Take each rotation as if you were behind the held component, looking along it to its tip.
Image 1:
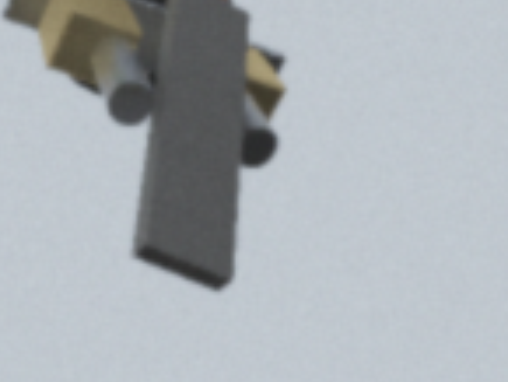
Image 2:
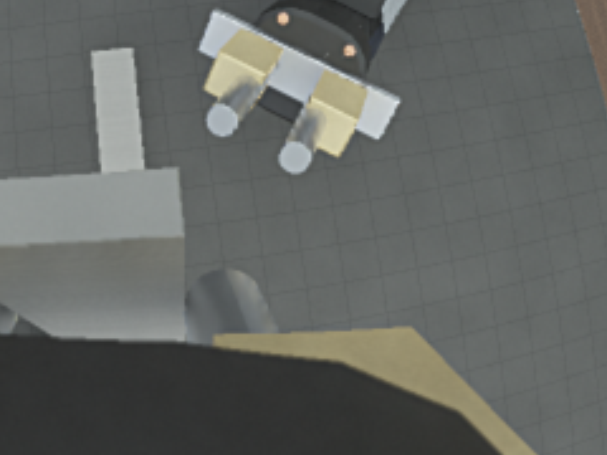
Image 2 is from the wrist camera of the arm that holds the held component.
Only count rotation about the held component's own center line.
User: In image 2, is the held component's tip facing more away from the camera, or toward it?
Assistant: Away
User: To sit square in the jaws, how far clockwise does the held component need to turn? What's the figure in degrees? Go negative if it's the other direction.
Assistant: 4.6
